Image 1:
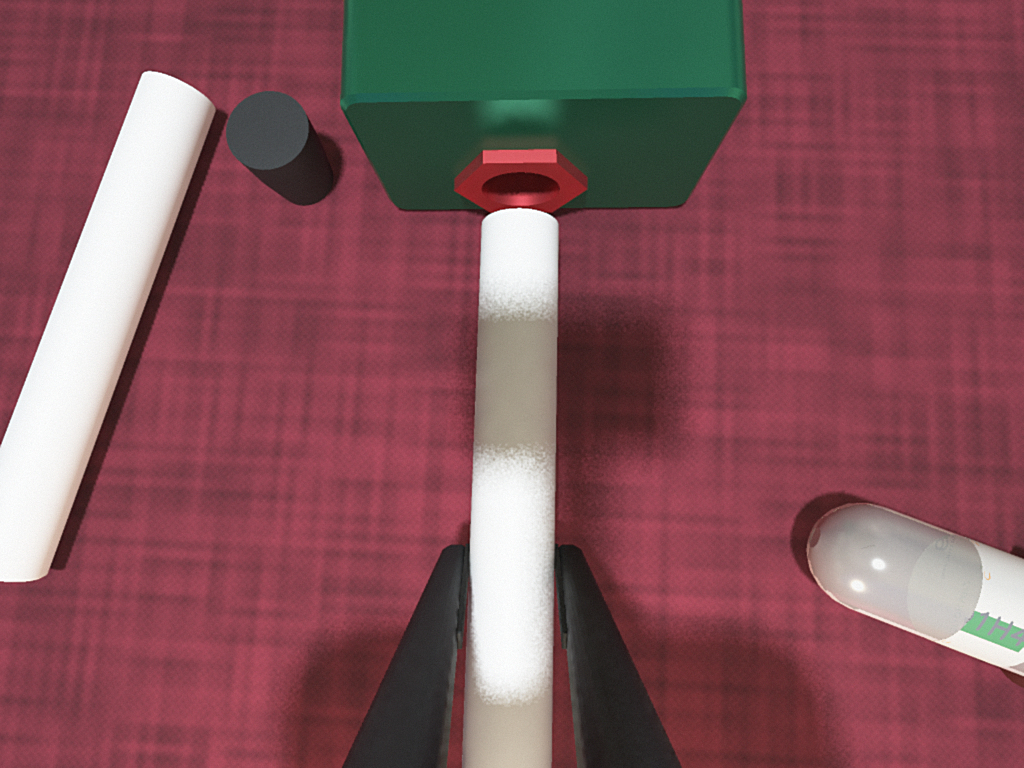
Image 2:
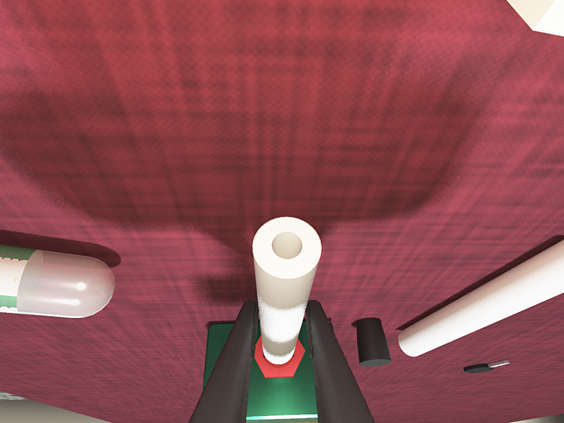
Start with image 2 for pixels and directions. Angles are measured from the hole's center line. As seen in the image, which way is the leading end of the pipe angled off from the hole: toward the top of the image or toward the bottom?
top

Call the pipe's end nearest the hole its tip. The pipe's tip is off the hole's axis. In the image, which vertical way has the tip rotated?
Up

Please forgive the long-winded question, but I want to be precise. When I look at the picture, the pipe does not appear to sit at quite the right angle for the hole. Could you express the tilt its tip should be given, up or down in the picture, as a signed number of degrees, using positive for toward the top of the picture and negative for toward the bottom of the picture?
-3°
